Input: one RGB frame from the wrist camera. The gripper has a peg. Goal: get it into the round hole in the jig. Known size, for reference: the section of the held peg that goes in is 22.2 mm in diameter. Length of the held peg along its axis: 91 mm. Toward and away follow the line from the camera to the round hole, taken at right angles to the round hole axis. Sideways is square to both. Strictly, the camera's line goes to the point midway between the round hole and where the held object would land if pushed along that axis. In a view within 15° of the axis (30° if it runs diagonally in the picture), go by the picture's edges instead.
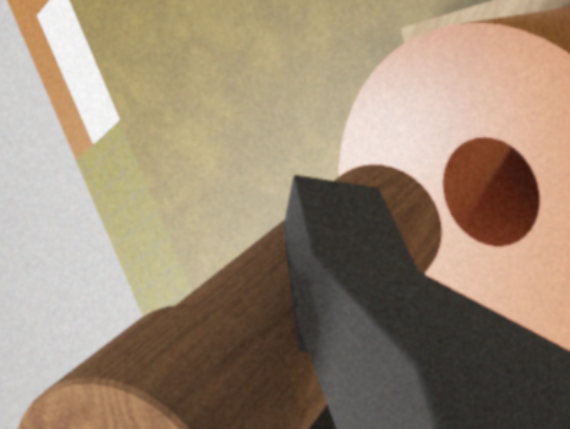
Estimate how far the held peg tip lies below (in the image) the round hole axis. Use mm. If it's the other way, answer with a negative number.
-2
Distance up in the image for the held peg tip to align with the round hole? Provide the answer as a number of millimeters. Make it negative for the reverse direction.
-2
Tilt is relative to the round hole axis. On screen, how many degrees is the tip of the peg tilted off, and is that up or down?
10°, up
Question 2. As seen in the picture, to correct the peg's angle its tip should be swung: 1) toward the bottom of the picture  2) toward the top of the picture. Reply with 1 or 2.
1
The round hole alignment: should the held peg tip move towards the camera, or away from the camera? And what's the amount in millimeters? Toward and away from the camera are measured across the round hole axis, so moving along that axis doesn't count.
away, 1 mm
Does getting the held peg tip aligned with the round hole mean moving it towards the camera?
no
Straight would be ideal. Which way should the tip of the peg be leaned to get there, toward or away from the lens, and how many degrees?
Toward the lens, 17°
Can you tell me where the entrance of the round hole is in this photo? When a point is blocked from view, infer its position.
(489, 191)
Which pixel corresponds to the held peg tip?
(382, 222)
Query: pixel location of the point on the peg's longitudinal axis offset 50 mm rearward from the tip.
(273, 333)
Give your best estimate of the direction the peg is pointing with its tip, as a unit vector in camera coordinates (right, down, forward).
[0.41, -0.19, 0.89]
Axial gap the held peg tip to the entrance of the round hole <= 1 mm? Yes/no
no
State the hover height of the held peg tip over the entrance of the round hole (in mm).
35 mm
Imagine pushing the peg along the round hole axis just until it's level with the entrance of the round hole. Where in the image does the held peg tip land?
(490, 183)
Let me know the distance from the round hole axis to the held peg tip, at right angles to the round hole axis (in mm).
2 mm
